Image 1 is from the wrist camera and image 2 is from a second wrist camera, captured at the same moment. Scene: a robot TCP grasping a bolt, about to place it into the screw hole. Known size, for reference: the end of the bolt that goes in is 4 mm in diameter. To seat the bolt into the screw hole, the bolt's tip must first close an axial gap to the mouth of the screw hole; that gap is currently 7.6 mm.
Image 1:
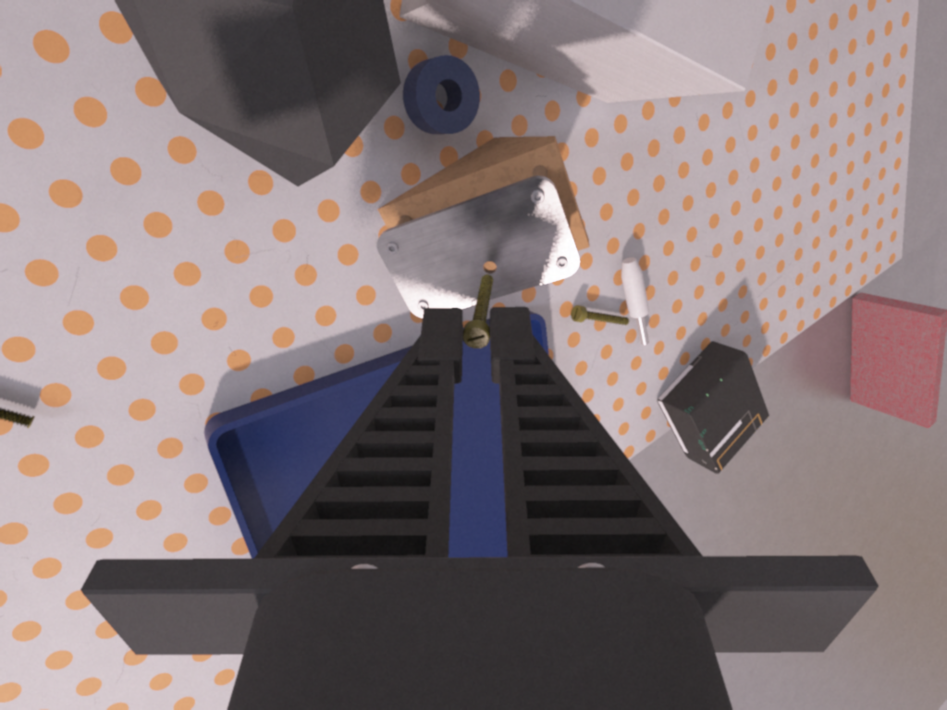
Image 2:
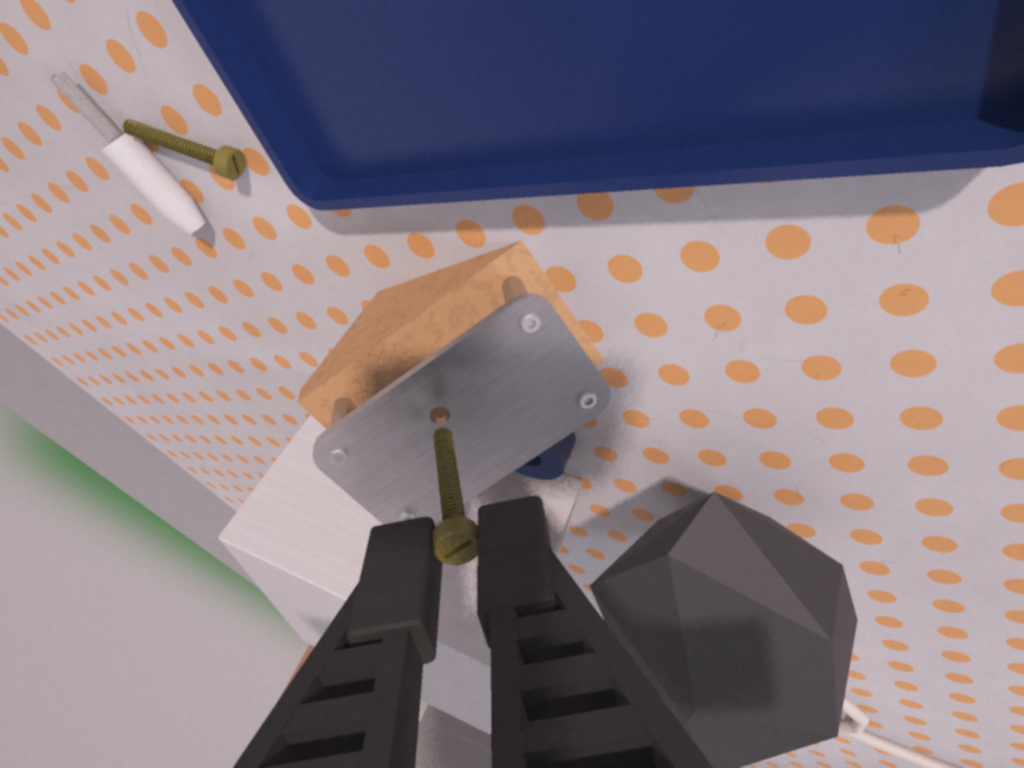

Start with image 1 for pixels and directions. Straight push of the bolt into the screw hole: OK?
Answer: Yes. It's lined up and straight, so push it straight in.
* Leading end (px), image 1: (487, 279)
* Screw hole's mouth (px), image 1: (489, 267)
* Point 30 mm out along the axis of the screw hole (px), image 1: (479, 317)
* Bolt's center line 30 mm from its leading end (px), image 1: (476, 332)
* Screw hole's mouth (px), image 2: (439, 415)
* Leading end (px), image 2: (442, 434)
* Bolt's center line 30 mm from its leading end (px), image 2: (456, 537)
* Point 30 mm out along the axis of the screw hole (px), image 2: (452, 507)
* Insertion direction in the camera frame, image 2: [-0.17, -0.49, 0.86]
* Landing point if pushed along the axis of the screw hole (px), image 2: (439, 414)
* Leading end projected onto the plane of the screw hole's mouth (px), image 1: (489, 268)
